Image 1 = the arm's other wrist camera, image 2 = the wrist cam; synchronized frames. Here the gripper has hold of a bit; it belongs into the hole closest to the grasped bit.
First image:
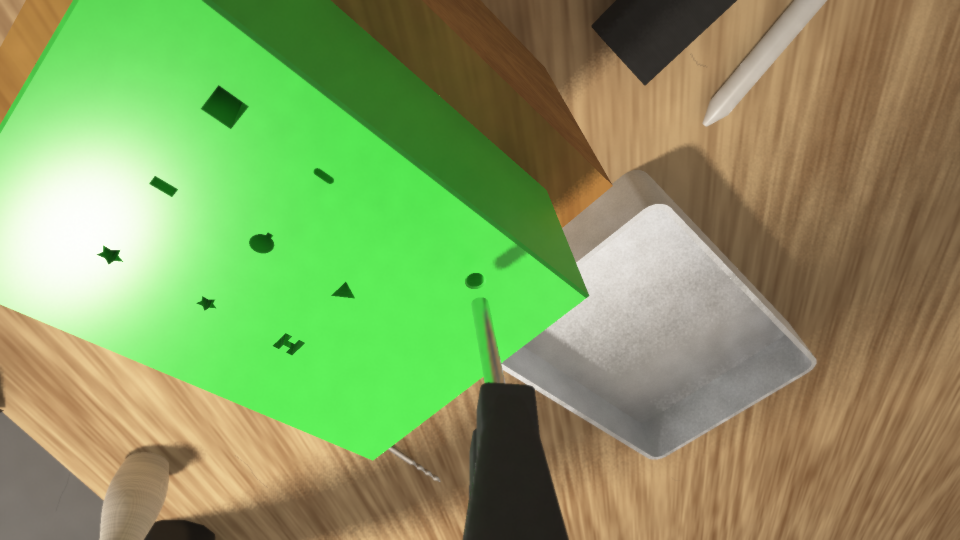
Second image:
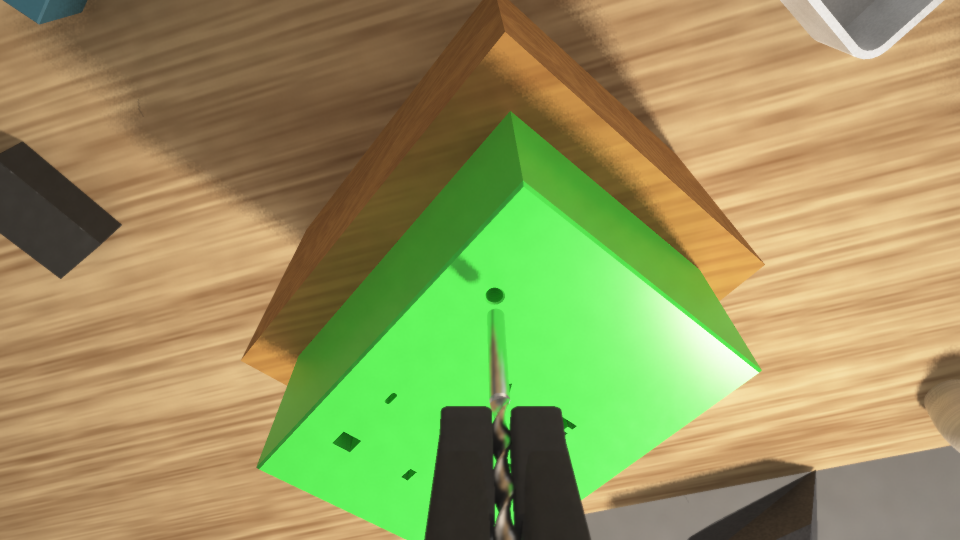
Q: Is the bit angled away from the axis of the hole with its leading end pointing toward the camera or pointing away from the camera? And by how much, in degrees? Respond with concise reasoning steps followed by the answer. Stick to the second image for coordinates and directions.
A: If it were straight, the bit would be seen about 36° from end-on
It's seen about 36° from end-on
Its tail end leans 36 - 36 = 0°
Final answer: 0°
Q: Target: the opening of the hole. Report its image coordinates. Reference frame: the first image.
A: (475, 280)
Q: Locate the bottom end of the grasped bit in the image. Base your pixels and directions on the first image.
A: (479, 302)
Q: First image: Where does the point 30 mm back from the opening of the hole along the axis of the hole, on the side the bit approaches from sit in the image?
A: (499, 409)
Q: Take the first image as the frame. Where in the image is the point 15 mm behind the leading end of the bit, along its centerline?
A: (491, 364)
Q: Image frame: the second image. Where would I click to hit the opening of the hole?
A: (494, 296)
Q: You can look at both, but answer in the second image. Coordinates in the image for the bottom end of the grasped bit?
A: (495, 314)
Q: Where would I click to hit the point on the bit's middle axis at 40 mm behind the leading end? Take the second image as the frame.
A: (504, 499)
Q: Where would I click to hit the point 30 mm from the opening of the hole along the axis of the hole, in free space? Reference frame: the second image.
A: (500, 408)
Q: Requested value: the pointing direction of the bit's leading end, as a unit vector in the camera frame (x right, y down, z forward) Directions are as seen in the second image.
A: [-0.01, -0.52, 0.85]
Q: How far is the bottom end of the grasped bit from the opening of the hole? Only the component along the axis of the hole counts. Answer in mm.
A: 6.1 mm
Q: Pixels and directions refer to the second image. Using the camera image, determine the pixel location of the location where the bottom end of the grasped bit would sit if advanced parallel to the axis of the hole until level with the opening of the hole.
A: (494, 296)
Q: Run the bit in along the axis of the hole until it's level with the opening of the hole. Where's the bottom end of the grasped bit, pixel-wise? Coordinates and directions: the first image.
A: (475, 281)
